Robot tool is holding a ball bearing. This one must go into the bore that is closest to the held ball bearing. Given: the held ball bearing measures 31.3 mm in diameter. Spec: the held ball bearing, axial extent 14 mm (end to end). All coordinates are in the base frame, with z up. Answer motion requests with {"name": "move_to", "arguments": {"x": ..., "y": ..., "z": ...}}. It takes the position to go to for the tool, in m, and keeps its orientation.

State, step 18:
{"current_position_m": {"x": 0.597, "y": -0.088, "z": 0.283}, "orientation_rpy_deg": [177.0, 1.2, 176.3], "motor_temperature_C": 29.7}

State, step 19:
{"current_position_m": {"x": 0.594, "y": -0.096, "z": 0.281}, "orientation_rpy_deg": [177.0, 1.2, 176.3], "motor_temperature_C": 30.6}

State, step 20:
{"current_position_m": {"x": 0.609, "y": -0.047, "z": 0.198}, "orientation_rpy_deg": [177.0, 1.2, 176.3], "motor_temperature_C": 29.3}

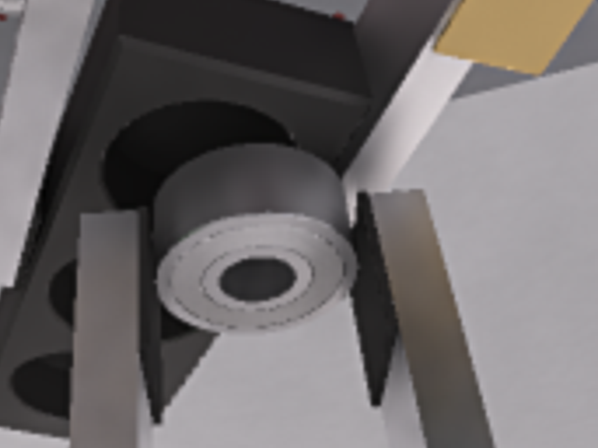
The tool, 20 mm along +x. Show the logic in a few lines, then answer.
Now at {"x": 0.609, "y": -0.047, "z": 0.198}
Move by {"x": 0.020, "y": 0.000, "z": 0.000}
x: 0.609 + 0.020 = 0.629
y: -0.047 + 0.000 = -0.047
z: 0.198 + 0.000 = 0.198
=> {"name": "move_to", "arguments": {"x": 0.629, "y": -0.047, "z": 0.198}}

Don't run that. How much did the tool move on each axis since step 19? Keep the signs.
{"x": 0.015, "y": 0.049, "z": -0.083}

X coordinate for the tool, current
0.609 m
